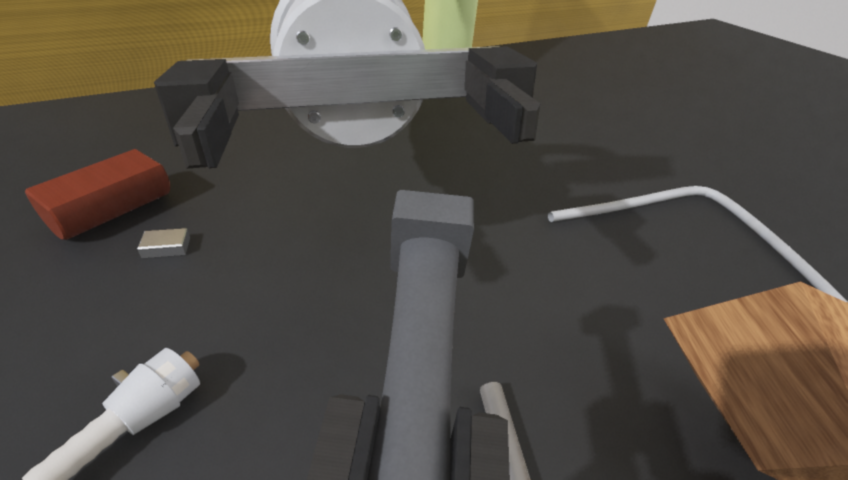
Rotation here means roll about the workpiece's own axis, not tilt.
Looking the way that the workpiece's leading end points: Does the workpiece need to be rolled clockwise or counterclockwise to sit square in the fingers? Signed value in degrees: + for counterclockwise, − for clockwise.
1
